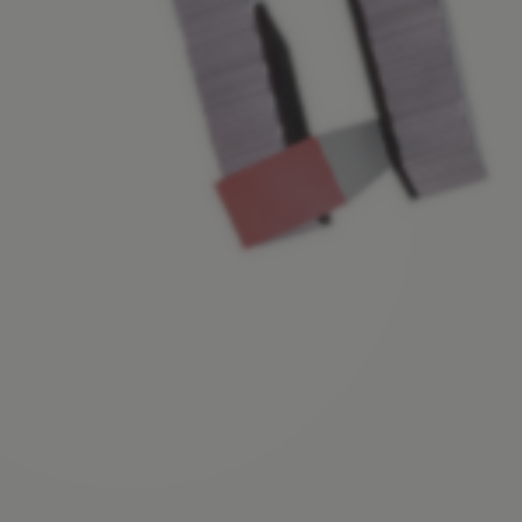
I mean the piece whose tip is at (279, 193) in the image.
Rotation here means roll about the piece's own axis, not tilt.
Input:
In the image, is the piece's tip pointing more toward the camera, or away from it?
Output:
Toward

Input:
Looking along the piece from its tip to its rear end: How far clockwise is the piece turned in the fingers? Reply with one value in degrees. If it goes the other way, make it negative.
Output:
-8

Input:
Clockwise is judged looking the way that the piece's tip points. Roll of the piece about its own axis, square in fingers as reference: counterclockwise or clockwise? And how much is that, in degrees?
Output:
Clockwise, 8°

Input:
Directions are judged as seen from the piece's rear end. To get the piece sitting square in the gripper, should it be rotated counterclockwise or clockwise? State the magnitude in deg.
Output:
Counterclockwise, 8°

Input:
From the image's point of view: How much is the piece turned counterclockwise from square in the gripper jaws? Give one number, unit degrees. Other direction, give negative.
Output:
+8
